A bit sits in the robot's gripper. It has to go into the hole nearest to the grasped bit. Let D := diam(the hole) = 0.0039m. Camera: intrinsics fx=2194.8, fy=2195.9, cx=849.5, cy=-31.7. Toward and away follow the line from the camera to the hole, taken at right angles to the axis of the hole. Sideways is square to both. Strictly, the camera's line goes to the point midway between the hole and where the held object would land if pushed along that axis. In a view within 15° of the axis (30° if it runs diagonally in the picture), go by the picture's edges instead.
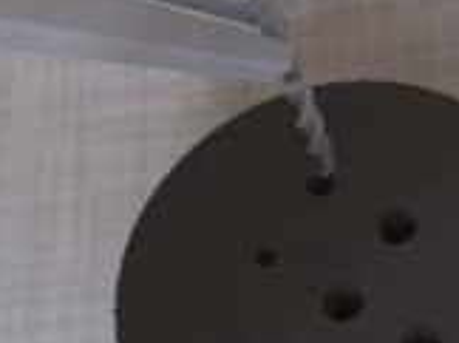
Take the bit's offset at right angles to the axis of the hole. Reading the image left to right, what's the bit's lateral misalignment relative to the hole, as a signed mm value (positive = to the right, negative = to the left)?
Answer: +1.6 mm
